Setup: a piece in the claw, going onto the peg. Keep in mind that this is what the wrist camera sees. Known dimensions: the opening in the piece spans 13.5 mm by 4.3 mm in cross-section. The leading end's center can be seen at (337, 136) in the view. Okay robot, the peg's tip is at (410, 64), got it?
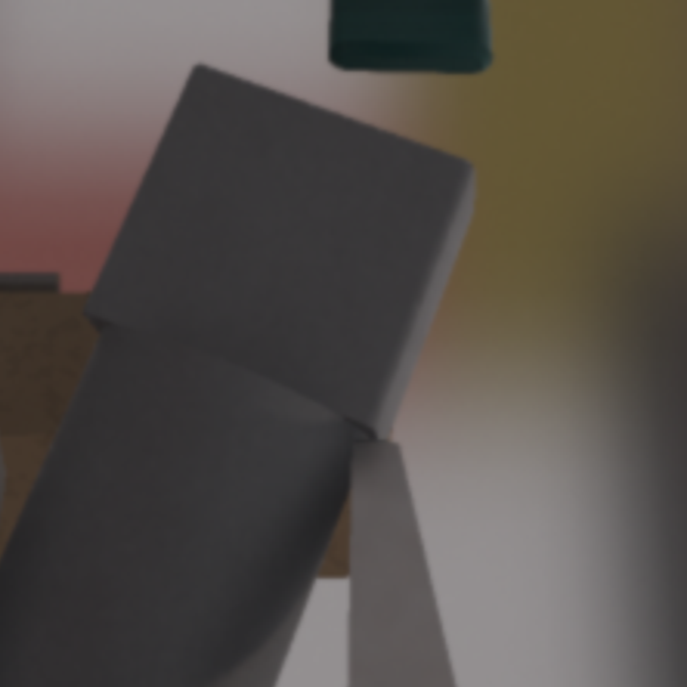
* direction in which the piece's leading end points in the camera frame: [0.38, -0.85, 0.36]
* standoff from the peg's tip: 7.4 mm
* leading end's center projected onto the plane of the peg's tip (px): (339, 64)
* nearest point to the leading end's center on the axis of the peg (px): (410, 136)

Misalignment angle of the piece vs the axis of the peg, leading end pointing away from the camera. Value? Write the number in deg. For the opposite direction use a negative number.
-27

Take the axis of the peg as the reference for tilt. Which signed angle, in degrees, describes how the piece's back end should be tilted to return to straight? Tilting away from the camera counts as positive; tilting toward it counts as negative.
-27°

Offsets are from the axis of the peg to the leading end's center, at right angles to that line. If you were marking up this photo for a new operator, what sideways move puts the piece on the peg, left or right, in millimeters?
Right, 5.3 mm

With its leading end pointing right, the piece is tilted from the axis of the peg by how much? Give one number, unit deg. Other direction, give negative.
21

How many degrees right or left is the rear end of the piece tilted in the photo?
21° left.

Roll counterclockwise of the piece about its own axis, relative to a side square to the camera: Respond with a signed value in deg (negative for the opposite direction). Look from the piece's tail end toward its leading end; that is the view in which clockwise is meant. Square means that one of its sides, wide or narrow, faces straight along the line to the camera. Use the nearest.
10

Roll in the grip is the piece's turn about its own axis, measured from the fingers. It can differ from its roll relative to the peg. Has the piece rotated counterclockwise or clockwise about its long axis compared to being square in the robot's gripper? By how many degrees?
3° counterclockwise
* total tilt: 33°
